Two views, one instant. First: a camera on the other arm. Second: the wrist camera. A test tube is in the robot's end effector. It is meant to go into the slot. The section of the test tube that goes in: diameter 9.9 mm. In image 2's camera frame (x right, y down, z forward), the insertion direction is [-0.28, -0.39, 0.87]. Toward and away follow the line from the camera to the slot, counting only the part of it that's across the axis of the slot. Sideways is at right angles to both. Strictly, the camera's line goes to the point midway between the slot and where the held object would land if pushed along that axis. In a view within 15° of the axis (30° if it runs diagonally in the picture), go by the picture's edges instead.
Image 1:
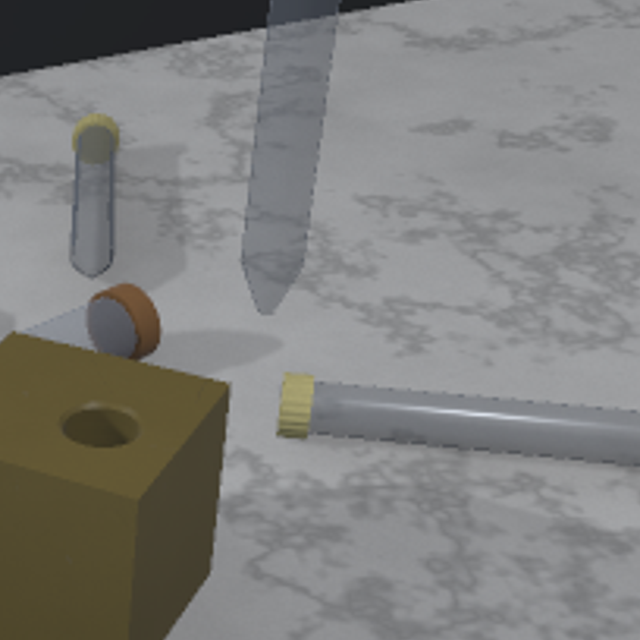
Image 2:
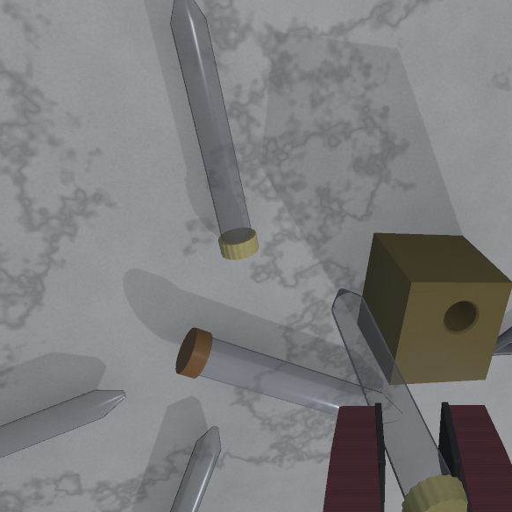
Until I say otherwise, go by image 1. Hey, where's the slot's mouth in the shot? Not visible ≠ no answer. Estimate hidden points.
(101, 424)

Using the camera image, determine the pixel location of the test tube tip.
(265, 312)

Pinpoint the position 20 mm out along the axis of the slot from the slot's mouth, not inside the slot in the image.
(107, 307)

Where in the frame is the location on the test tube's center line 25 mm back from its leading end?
(283, 169)

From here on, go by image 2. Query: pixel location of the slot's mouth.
(461, 317)

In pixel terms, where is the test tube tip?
(341, 291)

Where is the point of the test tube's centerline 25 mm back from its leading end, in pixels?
(363, 340)

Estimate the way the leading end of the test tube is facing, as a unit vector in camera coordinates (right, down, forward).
[-0.24, -0.40, 0.88]

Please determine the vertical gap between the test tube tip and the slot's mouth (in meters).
0.0012

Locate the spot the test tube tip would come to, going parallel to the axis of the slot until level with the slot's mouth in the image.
(340, 290)

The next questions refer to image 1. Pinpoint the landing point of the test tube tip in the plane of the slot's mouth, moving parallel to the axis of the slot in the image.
(264, 319)

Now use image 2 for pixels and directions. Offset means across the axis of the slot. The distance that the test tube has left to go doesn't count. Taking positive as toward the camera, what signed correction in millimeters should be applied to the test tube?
-35.6 mm

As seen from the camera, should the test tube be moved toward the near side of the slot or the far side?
far

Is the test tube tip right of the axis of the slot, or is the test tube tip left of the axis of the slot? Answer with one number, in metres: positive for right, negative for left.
-0.0258

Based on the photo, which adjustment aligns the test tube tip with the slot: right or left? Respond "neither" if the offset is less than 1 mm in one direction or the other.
right

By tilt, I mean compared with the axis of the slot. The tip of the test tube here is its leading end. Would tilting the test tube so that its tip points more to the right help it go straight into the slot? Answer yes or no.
no

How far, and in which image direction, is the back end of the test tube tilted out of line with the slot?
2° to the left

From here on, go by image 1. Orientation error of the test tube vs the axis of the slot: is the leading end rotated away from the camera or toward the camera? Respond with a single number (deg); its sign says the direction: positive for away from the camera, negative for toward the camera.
-3

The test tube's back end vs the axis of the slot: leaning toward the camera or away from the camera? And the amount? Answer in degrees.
3 deg away

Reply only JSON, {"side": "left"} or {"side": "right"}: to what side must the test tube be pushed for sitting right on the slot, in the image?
{"side": "left"}
